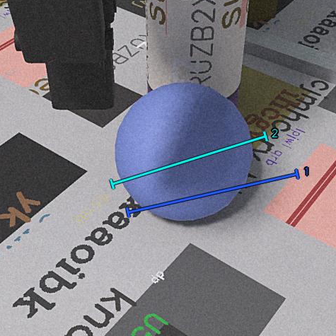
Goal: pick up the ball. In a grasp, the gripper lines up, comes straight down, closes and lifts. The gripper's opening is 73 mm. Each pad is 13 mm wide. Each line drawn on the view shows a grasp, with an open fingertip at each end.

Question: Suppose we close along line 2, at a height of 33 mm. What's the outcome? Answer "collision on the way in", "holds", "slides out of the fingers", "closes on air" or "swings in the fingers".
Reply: holds
